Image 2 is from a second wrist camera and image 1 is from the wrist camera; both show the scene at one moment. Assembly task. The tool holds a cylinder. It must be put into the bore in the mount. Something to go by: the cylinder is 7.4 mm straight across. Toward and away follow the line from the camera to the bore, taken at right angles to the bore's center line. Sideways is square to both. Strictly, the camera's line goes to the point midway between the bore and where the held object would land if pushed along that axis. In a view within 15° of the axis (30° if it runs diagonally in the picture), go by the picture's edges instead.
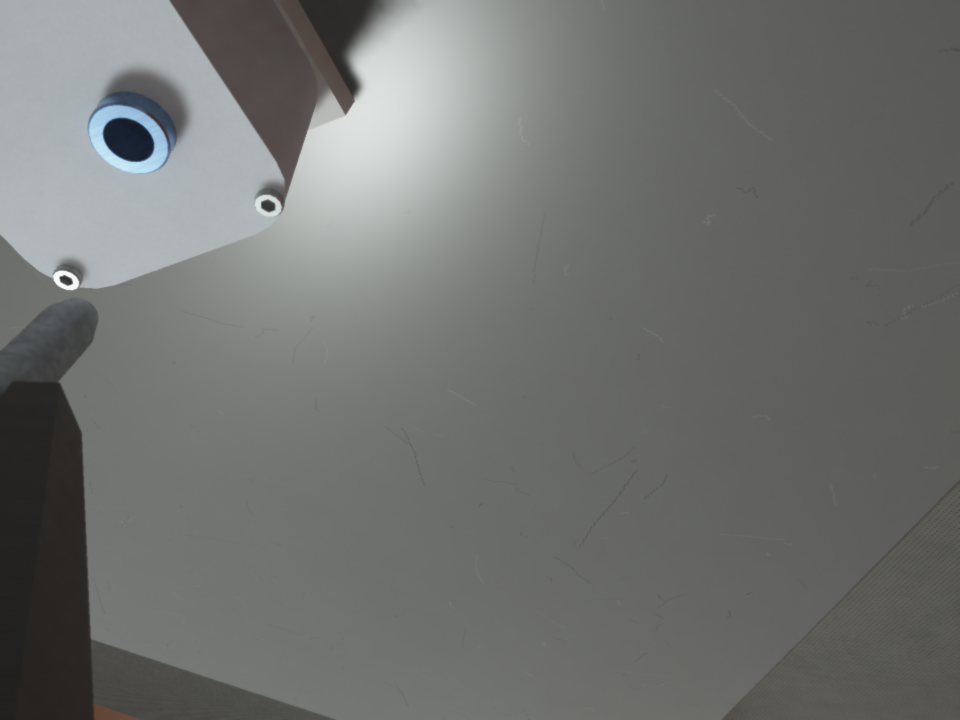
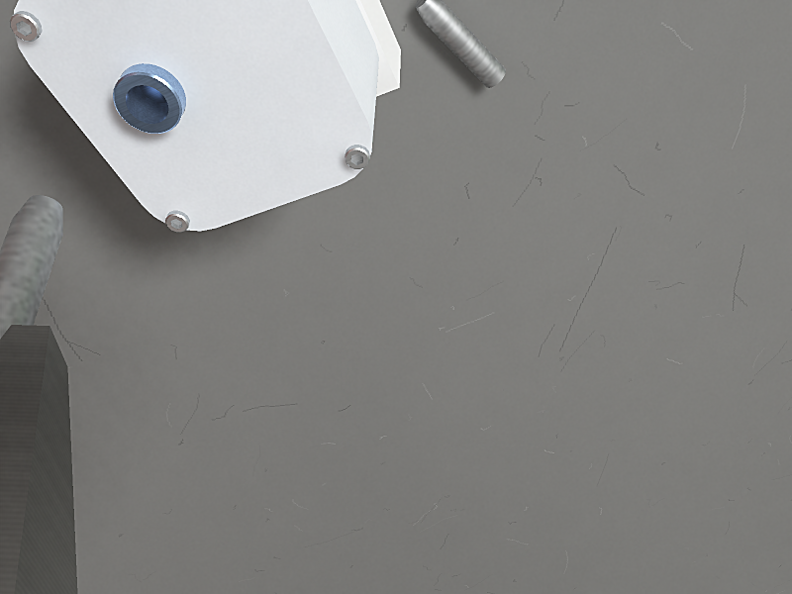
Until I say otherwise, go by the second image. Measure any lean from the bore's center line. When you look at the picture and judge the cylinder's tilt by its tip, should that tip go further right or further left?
The tip should go further right.

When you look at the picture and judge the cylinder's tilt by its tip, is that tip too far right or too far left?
The tip is too far left.

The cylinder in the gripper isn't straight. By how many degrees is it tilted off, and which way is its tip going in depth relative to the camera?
13.7°, tip toward the camera

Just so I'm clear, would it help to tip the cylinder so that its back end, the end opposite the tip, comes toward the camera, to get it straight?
Yes

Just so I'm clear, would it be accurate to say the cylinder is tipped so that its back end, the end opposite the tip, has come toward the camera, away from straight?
No

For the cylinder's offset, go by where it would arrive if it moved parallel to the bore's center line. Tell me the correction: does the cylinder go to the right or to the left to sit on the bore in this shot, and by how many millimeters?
To the right, 6 millimeters

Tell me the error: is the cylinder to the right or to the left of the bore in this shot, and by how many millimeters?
To the left, 6 millimeters
